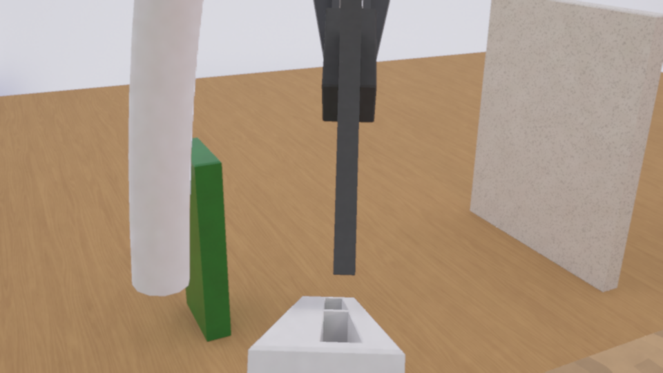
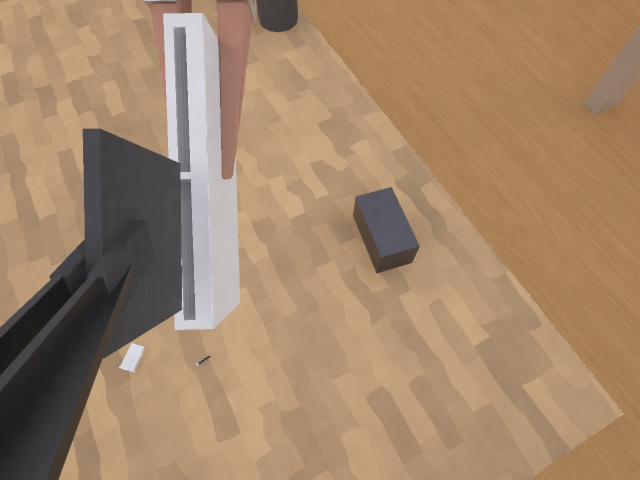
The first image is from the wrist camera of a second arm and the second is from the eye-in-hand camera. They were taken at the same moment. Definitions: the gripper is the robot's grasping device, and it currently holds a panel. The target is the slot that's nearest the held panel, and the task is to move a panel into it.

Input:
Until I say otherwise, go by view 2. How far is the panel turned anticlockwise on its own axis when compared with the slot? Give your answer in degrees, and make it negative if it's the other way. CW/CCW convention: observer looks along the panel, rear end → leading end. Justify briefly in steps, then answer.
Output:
Across its leading end, its midline runs from (175, 163) to (176, 309)
Matched to the slot, that would run from (173, 163) to (178, 309)
So it's rolled about 1° clockwise
=> -1

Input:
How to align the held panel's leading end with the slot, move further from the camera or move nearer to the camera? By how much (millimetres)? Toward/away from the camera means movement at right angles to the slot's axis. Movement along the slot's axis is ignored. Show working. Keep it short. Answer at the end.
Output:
View 2: leading end at (175, 237), slot at (187, 250)
View 1: leading end at (344, 274), slot at (334, 302)
Let g be the gap along the axis, d the offset away from view 2's camera, and s the offset downward in view 2
s ≈ -6.8 mm
In view 2 it looks 3.7 mm out along the axis: 0.3 g + 0.95 d + 0.05 s = 3.7
In view 1 it looks 7.9 mm out along the axis: 1.0 g + 0.01 d + 0.05 s = 7.9
Solving: g = 8.2 mm, d = 1.7 mm
=> 1.7 mm nearer

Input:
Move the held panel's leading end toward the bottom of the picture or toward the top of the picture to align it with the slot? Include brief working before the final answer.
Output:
Leading end at (175, 237), slot at (187, 250)
Gap along the axis ≈ 8.2 mm
Pushed straight in, it lands at (181, 236)
Its miss has a component of 14.2 px toward the top of the picture
Scale that way ≈ 2.08 px/mm
Offset = 14.2 / 2.08 = 6.8 mm
=> down

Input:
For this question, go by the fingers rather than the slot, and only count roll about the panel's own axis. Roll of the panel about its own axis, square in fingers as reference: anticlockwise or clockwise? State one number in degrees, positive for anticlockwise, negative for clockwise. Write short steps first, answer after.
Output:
Across its leading end, its midline runs from (175, 163) to (176, 309)
Square in the fingers, that would run from (175, 163) to (176, 309)
So it's rolled about 0°
=> 0
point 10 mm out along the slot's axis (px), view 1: (335, 267)
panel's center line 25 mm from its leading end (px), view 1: (346, 185)
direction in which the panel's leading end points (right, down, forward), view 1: [-0.03, 0.99, -0.13]
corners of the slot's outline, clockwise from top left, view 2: (178, 179), (190, 178), (195, 320), (183, 320)
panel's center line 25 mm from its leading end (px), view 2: (155, 238)
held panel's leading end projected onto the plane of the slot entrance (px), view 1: (343, 304)

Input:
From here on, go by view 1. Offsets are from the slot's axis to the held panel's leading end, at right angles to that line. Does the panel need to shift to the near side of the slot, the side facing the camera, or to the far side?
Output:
far

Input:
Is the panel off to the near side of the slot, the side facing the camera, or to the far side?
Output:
near
